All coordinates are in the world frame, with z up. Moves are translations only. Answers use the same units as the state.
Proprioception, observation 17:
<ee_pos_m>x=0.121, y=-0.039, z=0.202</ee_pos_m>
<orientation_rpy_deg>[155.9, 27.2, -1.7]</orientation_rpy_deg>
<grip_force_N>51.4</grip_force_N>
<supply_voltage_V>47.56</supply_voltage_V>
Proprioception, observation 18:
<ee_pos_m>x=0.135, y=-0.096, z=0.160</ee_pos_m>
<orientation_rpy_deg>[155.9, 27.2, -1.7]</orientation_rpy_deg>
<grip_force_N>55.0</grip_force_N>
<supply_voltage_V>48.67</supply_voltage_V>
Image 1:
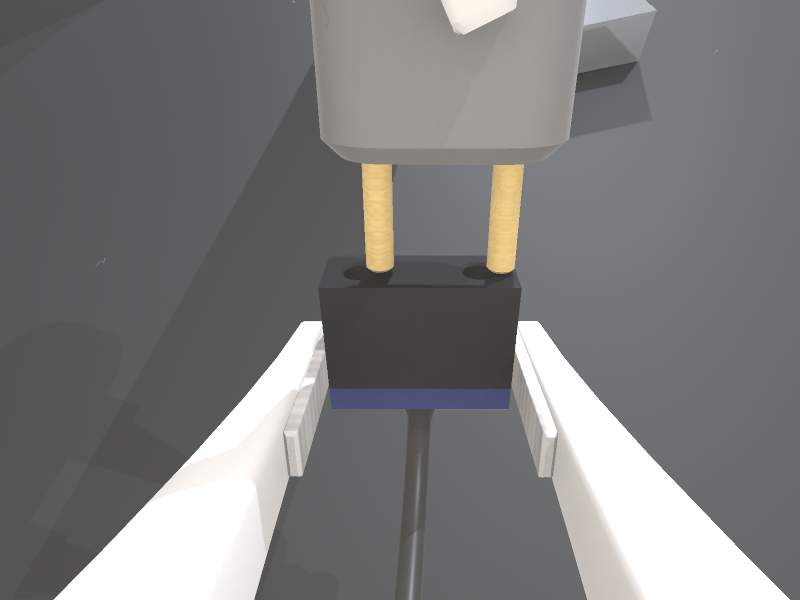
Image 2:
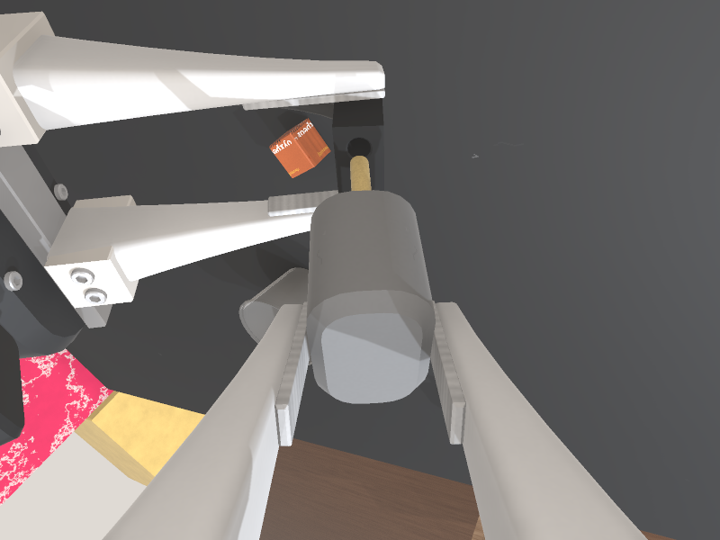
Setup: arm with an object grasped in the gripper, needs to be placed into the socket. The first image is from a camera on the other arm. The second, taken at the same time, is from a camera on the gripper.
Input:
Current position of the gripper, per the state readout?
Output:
x=0.135, y=-0.096, z=0.160
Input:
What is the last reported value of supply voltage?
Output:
48.67 V
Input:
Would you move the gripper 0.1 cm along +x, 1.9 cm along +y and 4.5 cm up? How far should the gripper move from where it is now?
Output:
x=0.001, y=0.019, z=0.045
